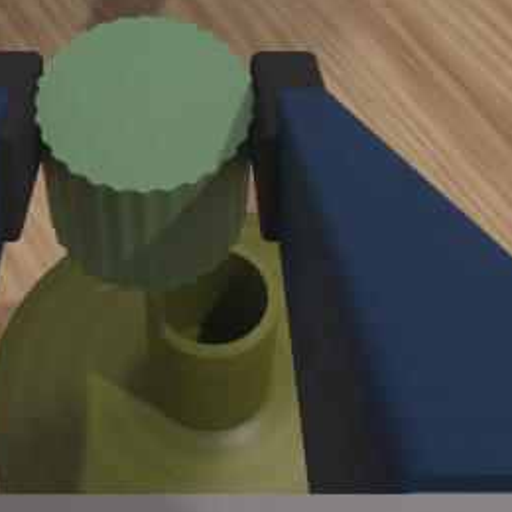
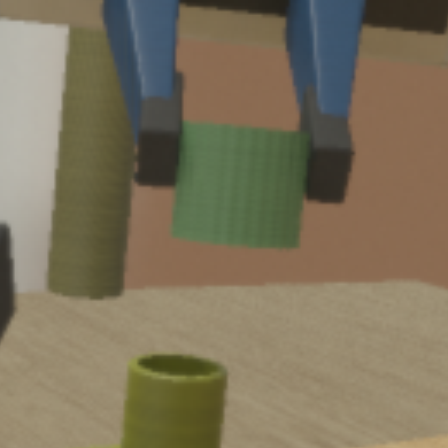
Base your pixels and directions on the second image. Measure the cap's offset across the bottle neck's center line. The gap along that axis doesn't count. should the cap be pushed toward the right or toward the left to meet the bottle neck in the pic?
toward the left

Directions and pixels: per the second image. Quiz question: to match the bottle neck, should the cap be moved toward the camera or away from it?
Toward it

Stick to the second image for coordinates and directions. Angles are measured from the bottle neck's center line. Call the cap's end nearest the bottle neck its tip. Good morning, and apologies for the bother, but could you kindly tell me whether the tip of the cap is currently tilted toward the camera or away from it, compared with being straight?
Toward
